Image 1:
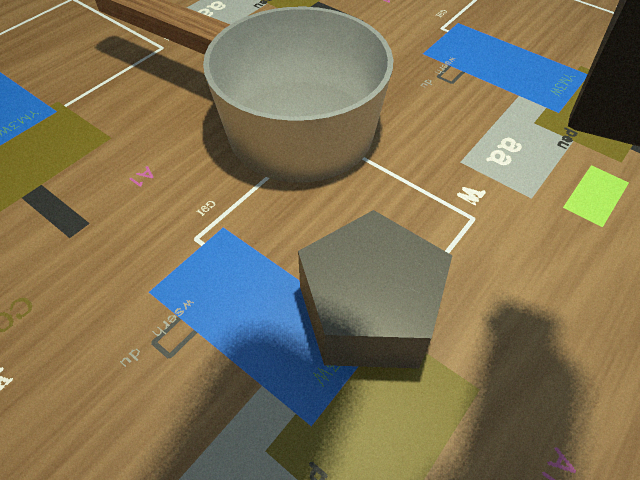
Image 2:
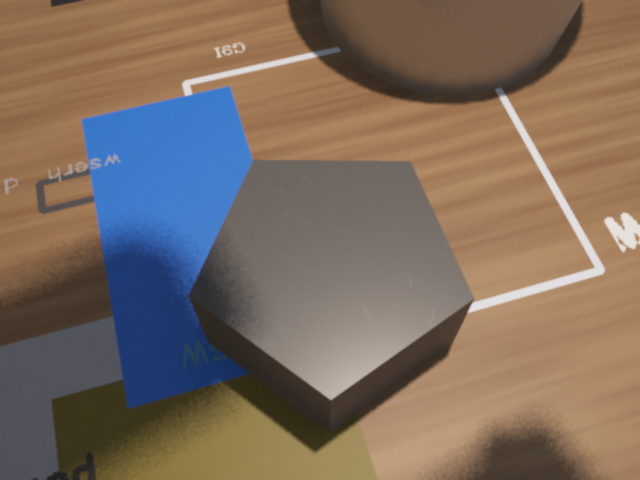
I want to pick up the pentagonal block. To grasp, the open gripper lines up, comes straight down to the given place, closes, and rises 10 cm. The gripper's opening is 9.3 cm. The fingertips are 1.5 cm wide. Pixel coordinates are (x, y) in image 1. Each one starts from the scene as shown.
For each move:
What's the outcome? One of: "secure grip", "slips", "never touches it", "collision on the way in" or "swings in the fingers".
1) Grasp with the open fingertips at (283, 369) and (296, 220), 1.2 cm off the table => slips
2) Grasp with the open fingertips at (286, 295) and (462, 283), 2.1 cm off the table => secure grip
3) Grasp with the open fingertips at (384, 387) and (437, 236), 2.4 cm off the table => secure grip
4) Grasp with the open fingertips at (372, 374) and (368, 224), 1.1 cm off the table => secure grip
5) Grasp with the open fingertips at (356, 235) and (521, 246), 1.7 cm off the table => collision on the way in
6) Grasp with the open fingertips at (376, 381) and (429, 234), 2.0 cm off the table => secure grip
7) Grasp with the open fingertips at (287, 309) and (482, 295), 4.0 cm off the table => never touches it
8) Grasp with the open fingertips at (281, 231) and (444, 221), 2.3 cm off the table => slips
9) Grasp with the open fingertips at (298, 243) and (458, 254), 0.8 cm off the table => slips
